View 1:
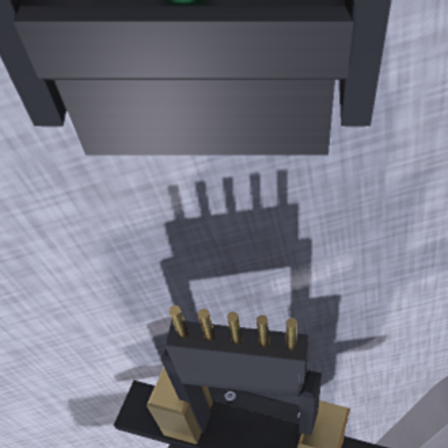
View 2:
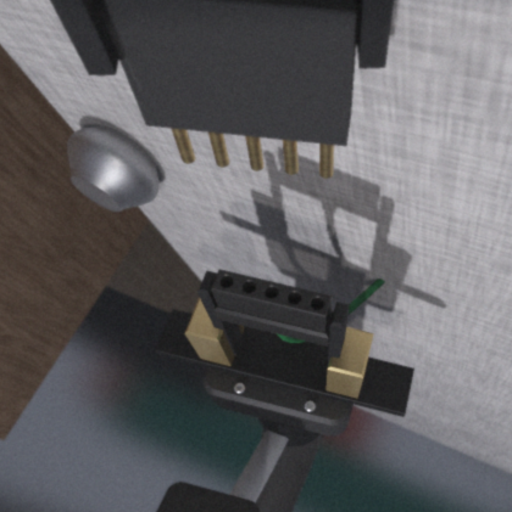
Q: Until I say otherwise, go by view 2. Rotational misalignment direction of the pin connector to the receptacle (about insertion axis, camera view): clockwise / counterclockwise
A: counterclockwise
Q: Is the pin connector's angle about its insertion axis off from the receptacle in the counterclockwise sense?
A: Yes.
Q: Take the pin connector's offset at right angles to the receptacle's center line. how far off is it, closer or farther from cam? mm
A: farther, 1.5 mm
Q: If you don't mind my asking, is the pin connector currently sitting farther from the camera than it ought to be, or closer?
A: farther
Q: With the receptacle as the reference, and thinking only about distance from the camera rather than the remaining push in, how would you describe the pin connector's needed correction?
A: Closer to the camera
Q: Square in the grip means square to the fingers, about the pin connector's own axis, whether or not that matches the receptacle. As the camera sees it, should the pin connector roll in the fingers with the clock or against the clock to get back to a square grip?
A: against the clock
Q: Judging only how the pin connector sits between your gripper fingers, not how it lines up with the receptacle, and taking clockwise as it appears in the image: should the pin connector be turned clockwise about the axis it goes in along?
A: No
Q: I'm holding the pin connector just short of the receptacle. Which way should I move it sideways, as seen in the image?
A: Left.
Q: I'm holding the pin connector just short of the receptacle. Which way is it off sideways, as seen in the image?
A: Right.
